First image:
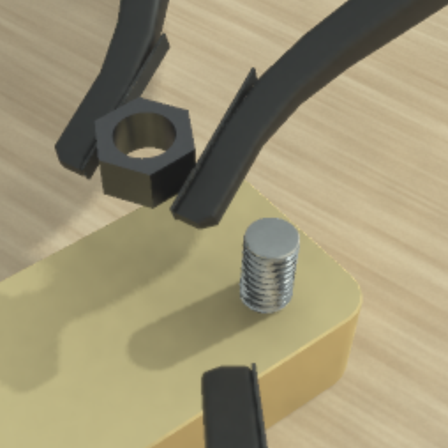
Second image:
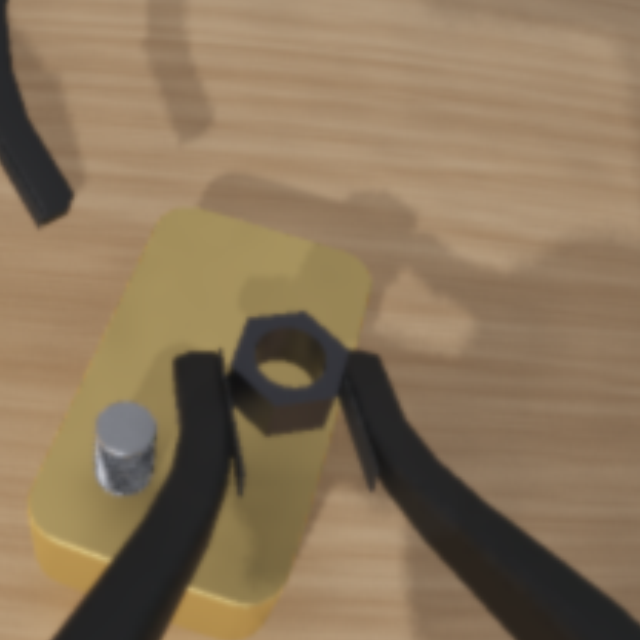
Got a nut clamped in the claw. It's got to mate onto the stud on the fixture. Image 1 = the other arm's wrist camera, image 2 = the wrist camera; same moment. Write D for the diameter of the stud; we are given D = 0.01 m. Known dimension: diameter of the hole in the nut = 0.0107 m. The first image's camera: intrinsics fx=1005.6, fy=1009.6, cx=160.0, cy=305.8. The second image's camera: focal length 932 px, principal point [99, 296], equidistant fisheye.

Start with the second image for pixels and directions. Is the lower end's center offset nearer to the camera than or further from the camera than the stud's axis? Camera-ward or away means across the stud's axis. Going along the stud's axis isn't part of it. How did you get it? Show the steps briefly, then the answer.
The second image: lower end at [280, 389], stud at [125, 427]
The first image: lower end at [147, 170], stud at [272, 236]
Let g be the gap along the axis, d the offset away from the second image's camera, and s the offset to the right in the second image
s ≈ 22.4 mm
In the second image it looks 6.6 mm out along the axis: 0.48 g + 0.87 d - 0.14 s = 6.6
In the first image it looks 9.0 mm out along the axis: 0.67 g - 0.6 d + 0.43 s = 9.0
Solving: g = 6.1 mm, d = 7.8 mm
Final answer: further

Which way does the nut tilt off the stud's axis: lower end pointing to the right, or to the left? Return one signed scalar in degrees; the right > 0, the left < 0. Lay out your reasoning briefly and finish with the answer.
Lower end at [280, 389]
10 mm back along its center line: [292, 350]
If it were straight, that would be at [291, 353]
The difference has a component of 0.5 px to the right
At about 6.88 px/mm, that's 0.5 / 6.88 = 0.1 mm
Its rear end leans asin(0.1 / 10) = 1° that way, so its lower end points to the left
Final answer: -1

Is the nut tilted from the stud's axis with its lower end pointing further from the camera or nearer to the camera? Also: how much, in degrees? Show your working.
If it were straight, the nut would be seen about 33° from end-on
It's seen about 36° from end-on
Its rear end leans 36 - 33 = 3° further from the camera, so its lower end points nearer to the camera
Final answer: nearer, 3 degrees

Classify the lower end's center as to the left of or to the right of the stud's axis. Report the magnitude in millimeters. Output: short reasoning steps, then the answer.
Lower end at [280, 389], stud at [125, 427]
Gap along the axis ≈ 6.1 mm
Pushed straight on, it lands at [274, 409]
Its miss has a component of 143.3 px to the right
Scale that way ≈ 6.4 px/mm
Offset = 143.3 / 6.4 = 22.4 mm
Final answer: right, 22.4 mm
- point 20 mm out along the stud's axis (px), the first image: [282, 150]
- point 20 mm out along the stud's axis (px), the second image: [129, 357]
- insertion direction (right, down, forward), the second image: [0.00, 0.60, 0.80]
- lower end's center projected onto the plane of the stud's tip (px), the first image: [148, 194]

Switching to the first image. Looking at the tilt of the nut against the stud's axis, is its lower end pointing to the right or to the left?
right

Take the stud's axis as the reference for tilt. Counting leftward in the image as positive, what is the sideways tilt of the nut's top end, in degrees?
3°
